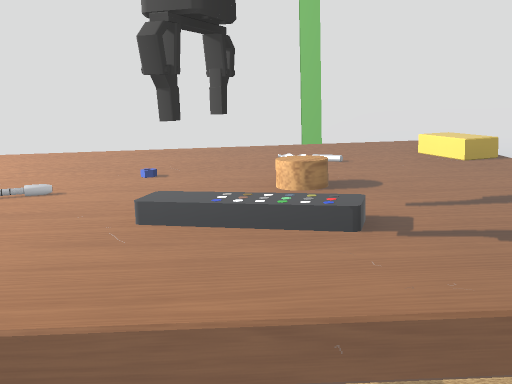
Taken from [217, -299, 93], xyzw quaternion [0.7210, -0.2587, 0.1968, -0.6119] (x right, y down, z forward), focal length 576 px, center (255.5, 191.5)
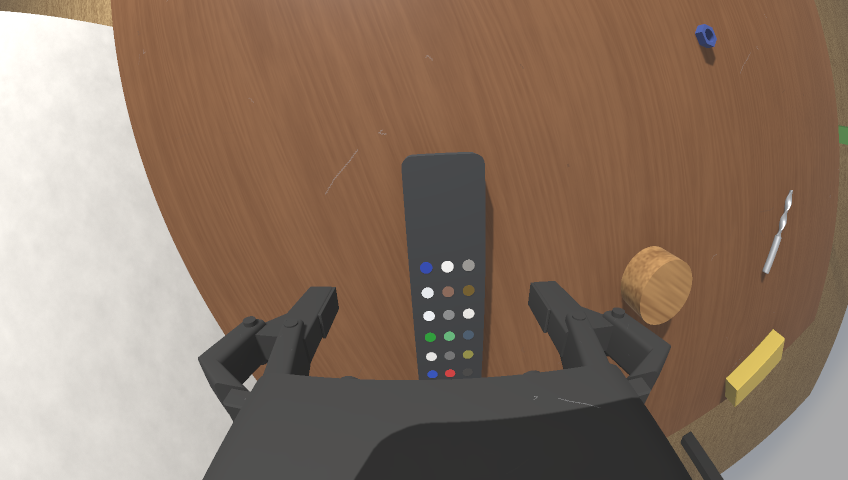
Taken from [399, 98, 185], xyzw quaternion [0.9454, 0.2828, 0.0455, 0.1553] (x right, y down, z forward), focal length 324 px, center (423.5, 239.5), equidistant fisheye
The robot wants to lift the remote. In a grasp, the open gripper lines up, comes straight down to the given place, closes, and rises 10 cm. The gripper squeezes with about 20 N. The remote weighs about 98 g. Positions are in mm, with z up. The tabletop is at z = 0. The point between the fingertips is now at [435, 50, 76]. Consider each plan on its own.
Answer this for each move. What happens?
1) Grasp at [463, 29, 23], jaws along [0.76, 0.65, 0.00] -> The fingers miss it, and close on air.
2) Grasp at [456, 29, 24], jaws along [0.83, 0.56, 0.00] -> The fingers miss it, and close on air.
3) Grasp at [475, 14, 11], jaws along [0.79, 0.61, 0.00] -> It's held firmly, and lifts cleanly.
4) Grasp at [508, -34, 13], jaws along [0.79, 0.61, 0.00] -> It's held firmly, and lifts cleanly.
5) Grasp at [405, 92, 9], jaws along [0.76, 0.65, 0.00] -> A finger catches its edge, and pushes it aside.
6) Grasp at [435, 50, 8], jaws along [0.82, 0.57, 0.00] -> It's held firmly, and lifts cleanly.
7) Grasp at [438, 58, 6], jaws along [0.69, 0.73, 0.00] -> It's held firmly, and lifts cleanly.
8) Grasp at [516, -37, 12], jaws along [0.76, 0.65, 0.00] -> It slips out as the fingers close.
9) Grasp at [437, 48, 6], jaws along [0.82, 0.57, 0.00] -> It's held firmly, and lifts cleanly.
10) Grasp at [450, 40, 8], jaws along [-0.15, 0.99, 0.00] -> A finger hits the remote on the way in.
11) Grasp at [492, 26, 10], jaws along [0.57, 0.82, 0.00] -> A finger hits the remote on the way in.
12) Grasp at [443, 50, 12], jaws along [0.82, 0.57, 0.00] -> It's held firmly, and lifts cleanly.
